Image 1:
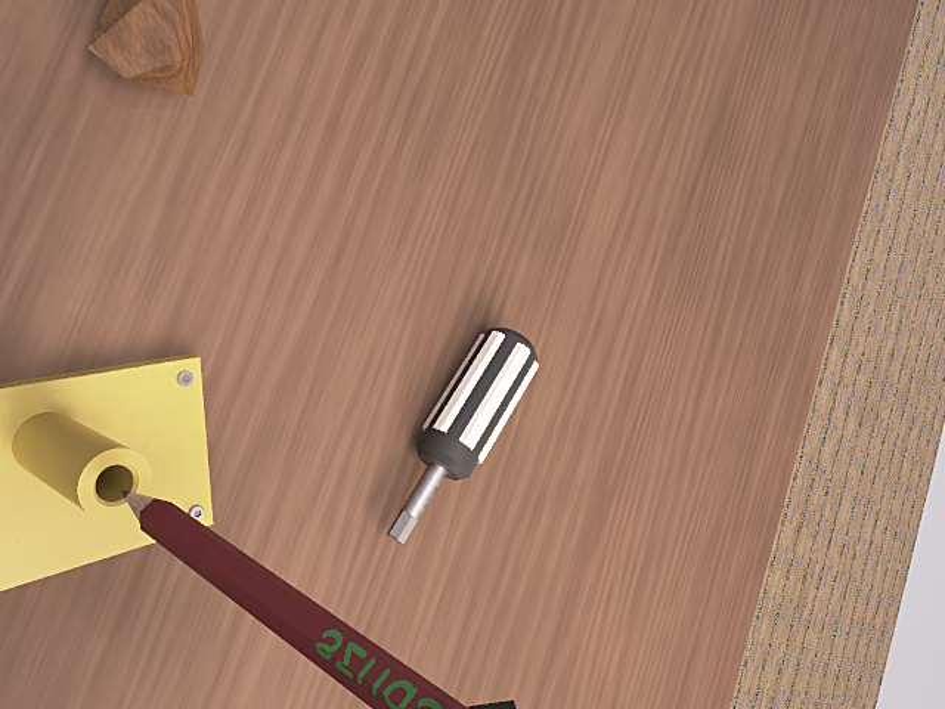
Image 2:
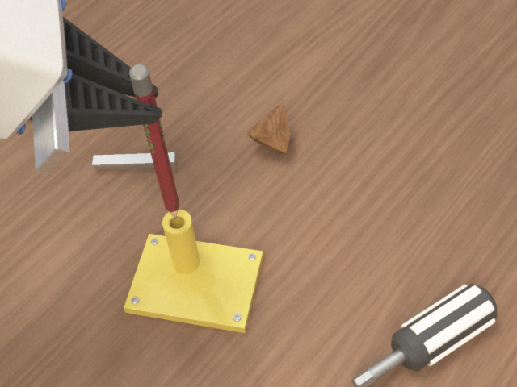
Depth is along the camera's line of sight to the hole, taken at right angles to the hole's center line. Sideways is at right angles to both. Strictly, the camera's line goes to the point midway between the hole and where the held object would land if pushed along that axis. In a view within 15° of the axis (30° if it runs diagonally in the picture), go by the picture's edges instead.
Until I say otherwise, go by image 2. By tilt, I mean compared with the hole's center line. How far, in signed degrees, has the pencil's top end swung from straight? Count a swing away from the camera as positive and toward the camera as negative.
-7.0°
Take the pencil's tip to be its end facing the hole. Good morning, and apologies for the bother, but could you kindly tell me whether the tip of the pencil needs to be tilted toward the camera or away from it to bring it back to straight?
Toward
